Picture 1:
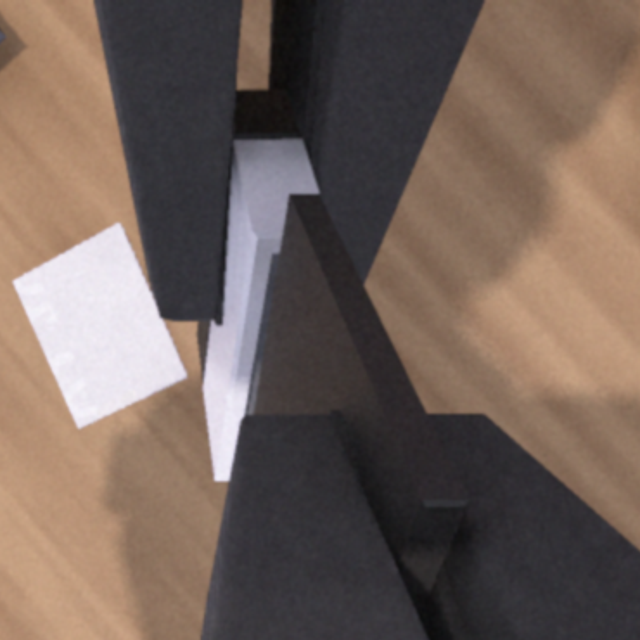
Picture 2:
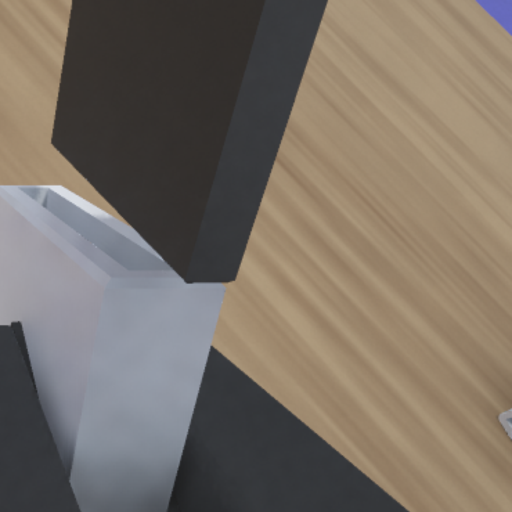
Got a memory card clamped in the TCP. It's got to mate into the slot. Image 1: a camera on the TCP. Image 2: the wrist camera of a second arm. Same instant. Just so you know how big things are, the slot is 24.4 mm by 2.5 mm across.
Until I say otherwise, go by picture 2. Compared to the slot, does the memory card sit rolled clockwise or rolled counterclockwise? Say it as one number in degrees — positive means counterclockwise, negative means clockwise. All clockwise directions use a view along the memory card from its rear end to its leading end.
-1

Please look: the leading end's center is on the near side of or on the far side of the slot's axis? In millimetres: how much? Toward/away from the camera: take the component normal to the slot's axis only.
5.3 mm to the near side

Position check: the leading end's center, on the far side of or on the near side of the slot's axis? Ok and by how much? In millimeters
5.3 mm to the near side

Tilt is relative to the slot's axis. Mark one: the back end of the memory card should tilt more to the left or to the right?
left

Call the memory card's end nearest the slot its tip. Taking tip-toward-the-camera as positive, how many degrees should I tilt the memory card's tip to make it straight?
7 degrees

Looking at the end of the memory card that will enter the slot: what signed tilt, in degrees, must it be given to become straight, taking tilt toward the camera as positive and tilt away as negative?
7°
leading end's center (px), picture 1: (277, 341)
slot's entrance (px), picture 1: (265, 376)
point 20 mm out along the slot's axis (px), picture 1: (301, 563)
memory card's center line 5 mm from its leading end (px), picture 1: (289, 377)
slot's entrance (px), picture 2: (79, 219)
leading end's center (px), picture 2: (118, 197)
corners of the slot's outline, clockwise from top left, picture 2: (17, 187), (48, 187), (178, 270), (128, 270)
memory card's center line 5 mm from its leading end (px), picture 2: (139, 101)
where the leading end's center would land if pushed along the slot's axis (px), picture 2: (111, 239)
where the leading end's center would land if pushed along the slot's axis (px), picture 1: (273, 322)
